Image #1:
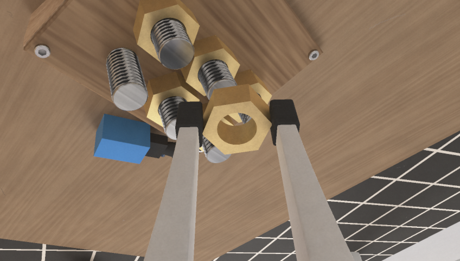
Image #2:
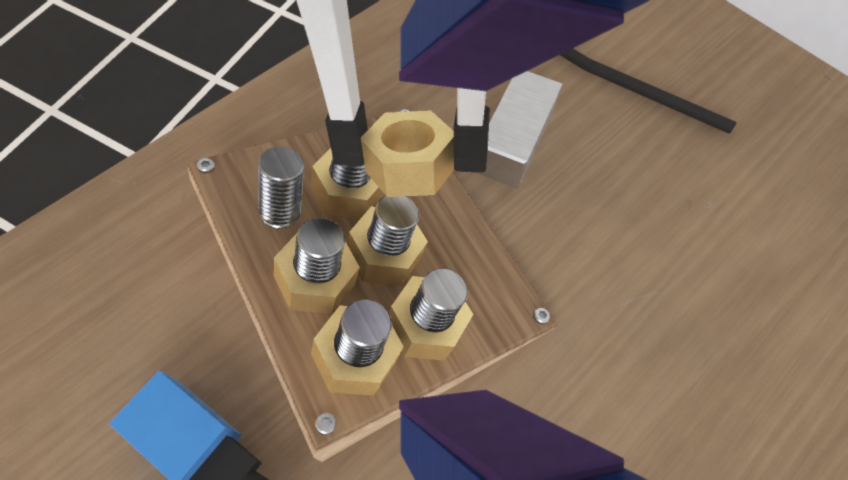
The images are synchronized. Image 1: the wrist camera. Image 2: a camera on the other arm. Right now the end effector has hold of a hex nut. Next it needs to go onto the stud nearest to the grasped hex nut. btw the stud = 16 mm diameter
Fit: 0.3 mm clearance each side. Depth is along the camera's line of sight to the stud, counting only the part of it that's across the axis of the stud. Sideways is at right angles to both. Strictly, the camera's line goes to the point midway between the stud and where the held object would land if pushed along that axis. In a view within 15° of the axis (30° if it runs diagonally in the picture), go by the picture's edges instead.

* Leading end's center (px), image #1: x=235, y=110
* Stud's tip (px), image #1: x=223, y=92
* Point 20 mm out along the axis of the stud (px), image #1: x=236, y=119
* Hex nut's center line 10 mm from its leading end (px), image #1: x=236, y=124
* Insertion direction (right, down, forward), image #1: [-0.32, -0.67, 0.67]
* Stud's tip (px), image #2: x=397, y=210
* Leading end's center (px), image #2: x=410, y=169
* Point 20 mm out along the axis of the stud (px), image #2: x=409, y=174
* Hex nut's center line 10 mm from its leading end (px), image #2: x=408, y=145
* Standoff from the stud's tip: 18.1 mm
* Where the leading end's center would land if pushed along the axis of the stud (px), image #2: x=399, y=202
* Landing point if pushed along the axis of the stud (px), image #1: x=223, y=86

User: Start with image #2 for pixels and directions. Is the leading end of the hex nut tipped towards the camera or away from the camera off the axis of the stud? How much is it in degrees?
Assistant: Towards, 6°

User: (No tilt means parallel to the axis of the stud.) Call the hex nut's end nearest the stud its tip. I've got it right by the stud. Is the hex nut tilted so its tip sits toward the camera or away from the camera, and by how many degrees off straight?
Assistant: Tip toward the camera, 6°

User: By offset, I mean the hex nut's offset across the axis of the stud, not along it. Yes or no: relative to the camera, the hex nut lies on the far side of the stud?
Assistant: Yes

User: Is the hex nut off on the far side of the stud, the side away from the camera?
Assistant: Yes

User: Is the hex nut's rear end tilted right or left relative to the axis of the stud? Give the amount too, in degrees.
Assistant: Left, 17°

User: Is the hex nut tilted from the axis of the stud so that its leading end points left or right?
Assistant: Right

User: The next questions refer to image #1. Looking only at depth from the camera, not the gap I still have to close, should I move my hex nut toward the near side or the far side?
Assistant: Toward the far side.

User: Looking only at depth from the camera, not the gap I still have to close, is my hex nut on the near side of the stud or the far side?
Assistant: It's on the near side.
